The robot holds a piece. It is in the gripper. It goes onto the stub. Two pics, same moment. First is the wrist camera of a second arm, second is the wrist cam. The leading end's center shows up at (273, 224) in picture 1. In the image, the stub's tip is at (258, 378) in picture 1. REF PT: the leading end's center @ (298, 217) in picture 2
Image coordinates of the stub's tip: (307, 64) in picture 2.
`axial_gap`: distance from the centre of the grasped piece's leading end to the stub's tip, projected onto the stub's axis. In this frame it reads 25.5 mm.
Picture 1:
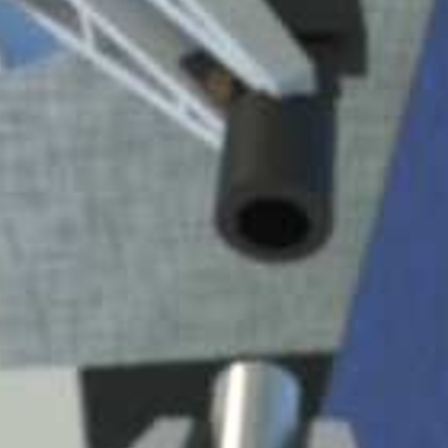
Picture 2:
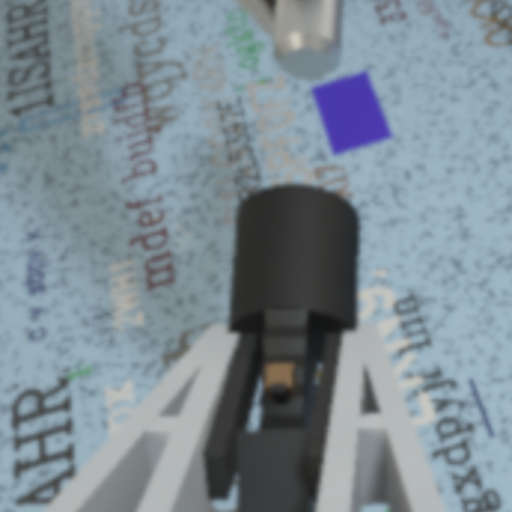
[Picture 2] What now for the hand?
It's lined up and straight, so push it straight on.
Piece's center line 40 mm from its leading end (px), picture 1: (289, 33)
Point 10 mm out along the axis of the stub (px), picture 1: (263, 315)
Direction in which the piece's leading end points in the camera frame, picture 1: [-0.01, 0.83, -0.56]
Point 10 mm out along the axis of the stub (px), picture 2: (304, 121)
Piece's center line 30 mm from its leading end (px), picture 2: (289, 430)
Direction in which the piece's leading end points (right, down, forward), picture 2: [-0.02, -0.90, 0.44]
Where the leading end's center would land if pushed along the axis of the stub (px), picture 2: (306, 65)
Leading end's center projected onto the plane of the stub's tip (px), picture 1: (260, 378)
